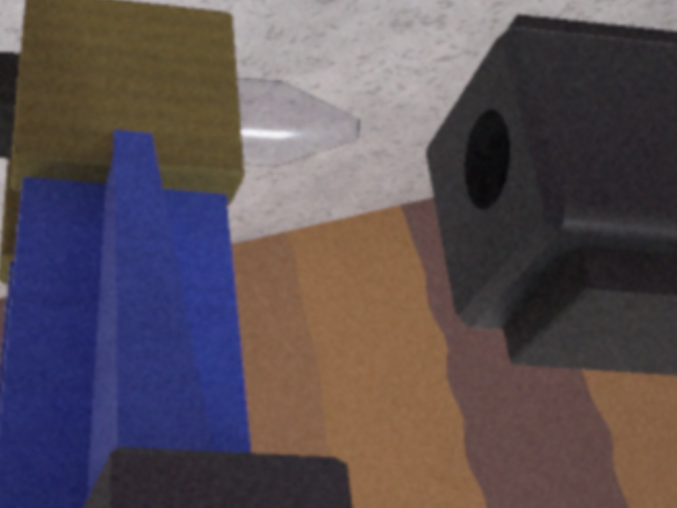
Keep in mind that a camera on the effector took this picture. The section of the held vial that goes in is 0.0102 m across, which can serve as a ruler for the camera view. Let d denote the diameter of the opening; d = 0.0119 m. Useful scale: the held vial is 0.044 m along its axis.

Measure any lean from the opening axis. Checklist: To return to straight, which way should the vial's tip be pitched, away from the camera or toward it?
The tip should be pitched 11° away from the camera.
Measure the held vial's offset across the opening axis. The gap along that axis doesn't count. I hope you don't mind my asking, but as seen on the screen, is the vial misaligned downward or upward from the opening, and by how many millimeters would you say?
Upward, 2 mm
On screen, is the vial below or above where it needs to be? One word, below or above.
above
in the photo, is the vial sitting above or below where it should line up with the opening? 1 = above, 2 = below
1
